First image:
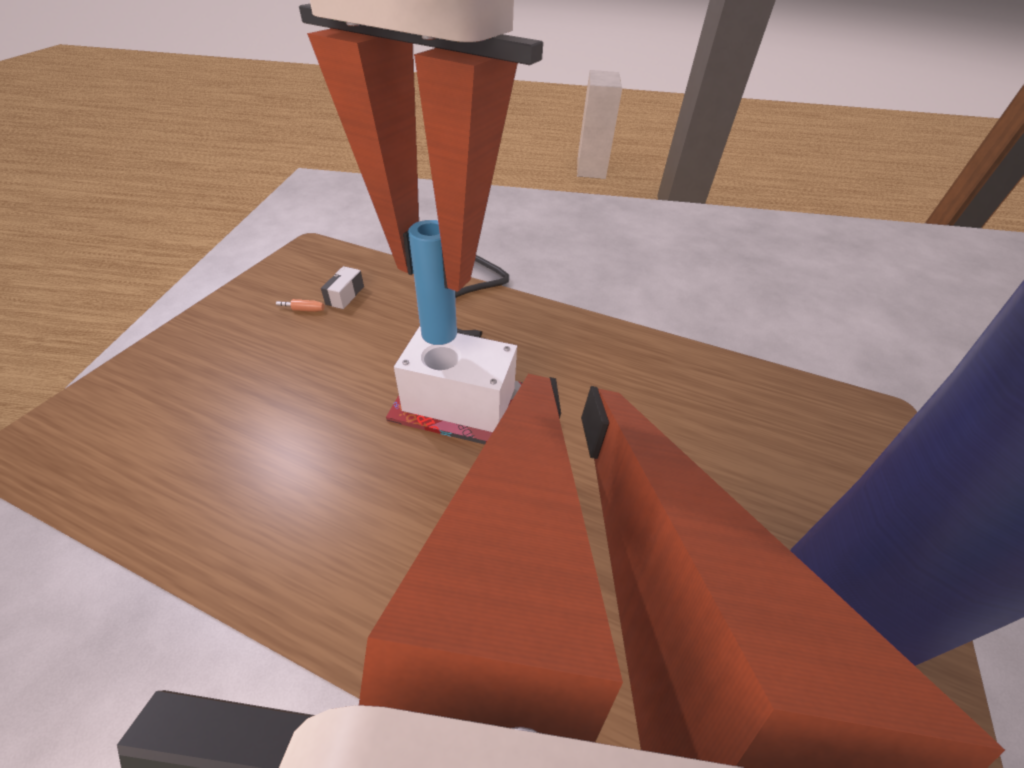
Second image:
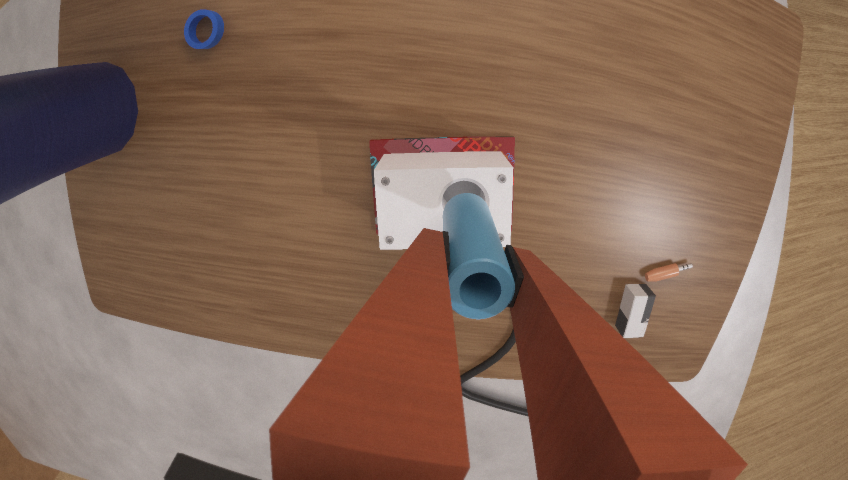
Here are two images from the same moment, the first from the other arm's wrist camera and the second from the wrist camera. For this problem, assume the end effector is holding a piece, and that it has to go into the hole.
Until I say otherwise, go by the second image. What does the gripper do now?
It's lined up and straight, so push it straight in.
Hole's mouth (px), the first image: [441, 356]
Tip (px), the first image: [439, 333]
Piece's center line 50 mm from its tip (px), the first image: [432, 260]
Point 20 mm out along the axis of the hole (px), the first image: [439, 331]
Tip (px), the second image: [466, 215]
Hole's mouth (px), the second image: [463, 202]
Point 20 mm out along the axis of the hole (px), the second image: [466, 216]
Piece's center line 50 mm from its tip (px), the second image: [475, 265]
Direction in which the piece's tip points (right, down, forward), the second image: [0.03, -0.39, 0.92]
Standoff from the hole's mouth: 18.7 mm
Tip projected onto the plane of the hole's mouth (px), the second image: [463, 203]
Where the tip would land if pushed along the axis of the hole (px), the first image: [441, 356]
